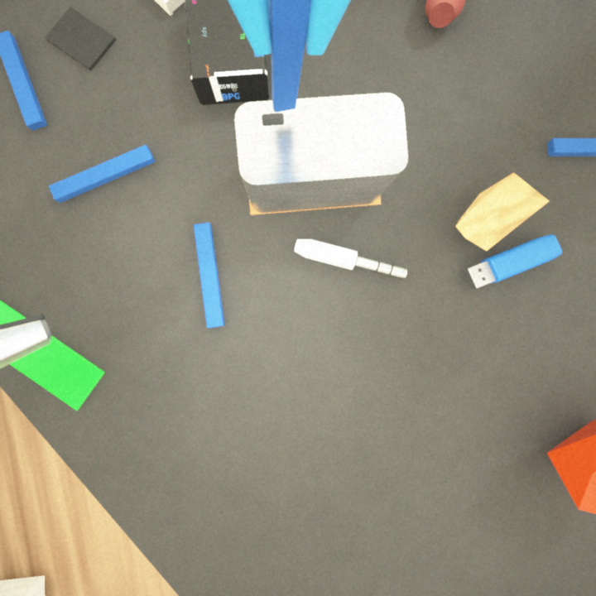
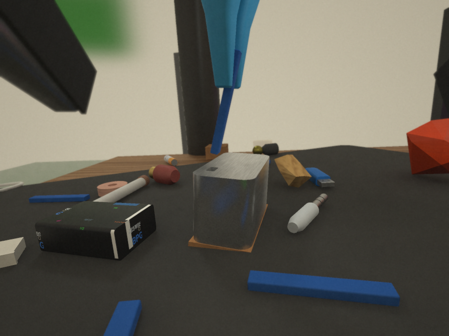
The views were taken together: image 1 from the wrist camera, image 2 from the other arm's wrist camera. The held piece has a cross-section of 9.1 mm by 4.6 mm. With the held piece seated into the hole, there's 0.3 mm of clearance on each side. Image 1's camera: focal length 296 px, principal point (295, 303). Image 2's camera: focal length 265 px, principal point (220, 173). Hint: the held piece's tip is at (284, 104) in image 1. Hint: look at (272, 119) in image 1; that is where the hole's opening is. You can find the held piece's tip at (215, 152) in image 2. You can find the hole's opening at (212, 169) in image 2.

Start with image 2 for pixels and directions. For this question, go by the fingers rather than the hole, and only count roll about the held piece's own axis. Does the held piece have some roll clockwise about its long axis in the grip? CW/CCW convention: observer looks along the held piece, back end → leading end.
no

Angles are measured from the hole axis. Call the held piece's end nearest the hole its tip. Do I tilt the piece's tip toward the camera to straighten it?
Yes.

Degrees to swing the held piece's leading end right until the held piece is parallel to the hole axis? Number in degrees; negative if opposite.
11

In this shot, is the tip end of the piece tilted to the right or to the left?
It's tilted to the left.

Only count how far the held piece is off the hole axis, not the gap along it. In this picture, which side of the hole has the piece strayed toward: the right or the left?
It has strayed toward the right.

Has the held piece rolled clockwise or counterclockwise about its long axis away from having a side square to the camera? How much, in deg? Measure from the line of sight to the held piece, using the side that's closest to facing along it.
Can't tell exactly from this view: probably between 30° clockwise and 2° counterclockwise. I'd look again from closer, or from another side.

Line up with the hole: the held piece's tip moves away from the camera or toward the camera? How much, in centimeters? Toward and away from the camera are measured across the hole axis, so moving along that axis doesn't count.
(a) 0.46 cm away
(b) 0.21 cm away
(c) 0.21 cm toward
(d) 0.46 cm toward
d

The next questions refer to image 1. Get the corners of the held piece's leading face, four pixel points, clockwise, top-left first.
(271, 100), (294, 96), (296, 109), (274, 113)

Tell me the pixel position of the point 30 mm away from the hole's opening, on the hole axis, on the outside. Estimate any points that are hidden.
(269, 64)

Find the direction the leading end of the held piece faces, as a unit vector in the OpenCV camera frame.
[-0.07, -0.21, 0.98]

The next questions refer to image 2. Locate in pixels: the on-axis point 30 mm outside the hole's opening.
(212, 117)

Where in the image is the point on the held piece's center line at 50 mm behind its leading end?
(233, 65)

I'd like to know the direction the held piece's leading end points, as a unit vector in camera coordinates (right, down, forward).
[-0.21, 0.93, 0.30]

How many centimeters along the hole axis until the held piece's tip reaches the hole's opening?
0.92 cm

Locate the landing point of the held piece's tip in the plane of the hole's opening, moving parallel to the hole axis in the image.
(215, 167)

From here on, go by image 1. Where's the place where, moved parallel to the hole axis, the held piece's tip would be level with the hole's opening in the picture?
(284, 118)
